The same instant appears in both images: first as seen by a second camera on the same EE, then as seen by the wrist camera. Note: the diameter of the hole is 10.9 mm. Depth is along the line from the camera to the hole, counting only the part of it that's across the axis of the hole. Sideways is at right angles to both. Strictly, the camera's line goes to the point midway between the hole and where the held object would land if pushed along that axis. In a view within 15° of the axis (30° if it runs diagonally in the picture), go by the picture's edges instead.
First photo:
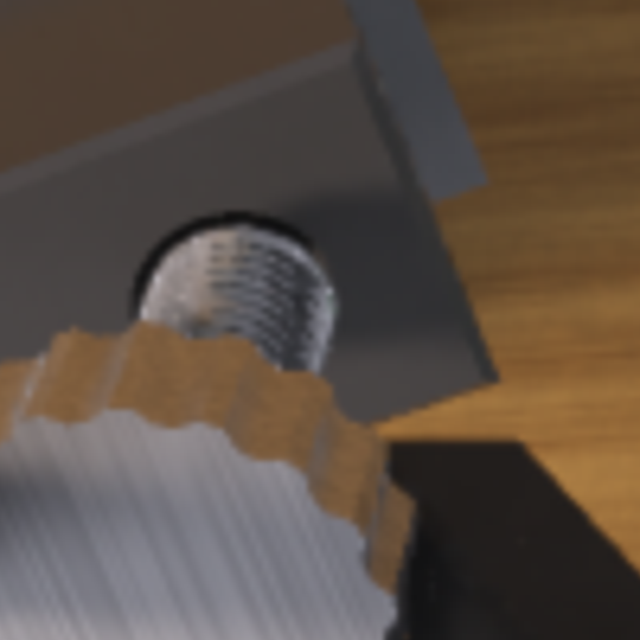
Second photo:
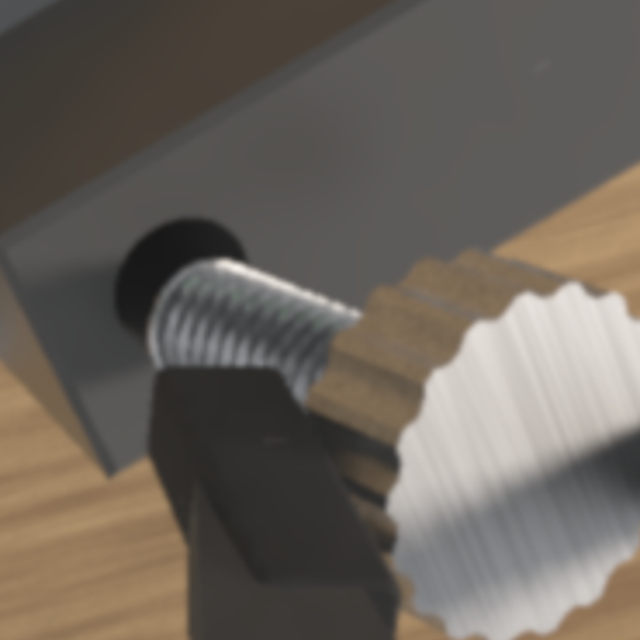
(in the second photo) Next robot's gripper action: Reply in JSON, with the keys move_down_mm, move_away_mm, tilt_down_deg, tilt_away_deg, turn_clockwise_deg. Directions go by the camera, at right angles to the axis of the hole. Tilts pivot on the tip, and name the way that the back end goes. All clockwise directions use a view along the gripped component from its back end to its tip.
{"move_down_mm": -1.2, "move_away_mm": -1.0, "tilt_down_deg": 12, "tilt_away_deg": -8, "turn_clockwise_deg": 0}
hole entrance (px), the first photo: (232, 299)
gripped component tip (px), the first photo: (243, 302)
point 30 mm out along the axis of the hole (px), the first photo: (300, 564)
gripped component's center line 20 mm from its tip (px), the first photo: (183, 482)
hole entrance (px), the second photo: (181, 285)
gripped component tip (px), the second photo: (199, 322)
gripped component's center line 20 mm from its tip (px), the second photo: (384, 401)
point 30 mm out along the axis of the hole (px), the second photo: (365, 446)
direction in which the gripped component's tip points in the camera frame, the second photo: [-0.43, -0.25, 0.87]
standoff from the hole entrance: 4 mm
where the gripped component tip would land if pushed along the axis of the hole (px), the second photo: (180, 305)
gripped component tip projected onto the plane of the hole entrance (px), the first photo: (236, 275)
